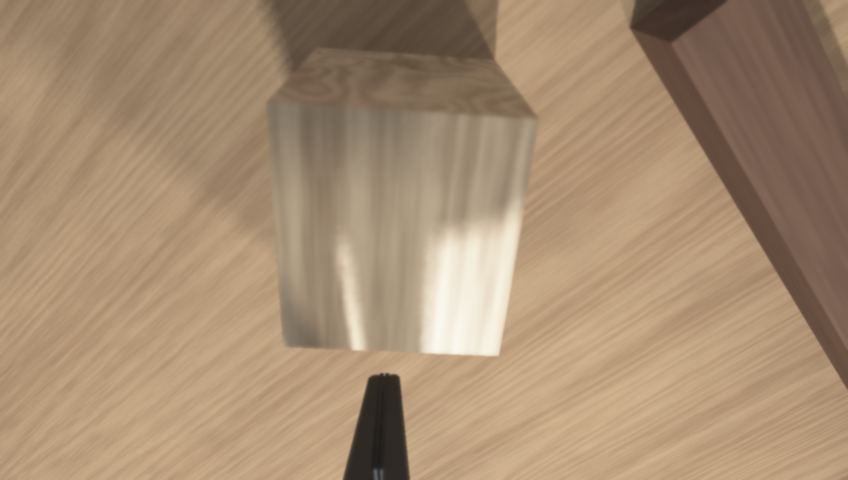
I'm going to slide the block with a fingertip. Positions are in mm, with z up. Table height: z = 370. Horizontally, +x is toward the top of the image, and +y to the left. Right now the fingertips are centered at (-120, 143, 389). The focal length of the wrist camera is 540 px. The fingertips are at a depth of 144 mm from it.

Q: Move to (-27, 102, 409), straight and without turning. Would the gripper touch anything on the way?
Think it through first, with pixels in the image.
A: Path of the gripper's tip: (385, 382) to (625, 10)
Height above the table: 19 mm to 39 mm
After 33 mm, a finger hits the block at (470, 353).
Answer: Yes

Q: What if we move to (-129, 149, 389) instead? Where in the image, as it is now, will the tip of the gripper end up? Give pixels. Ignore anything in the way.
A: (365, 406)

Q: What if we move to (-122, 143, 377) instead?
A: (387, 357)

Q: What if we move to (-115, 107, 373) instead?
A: (512, 330)
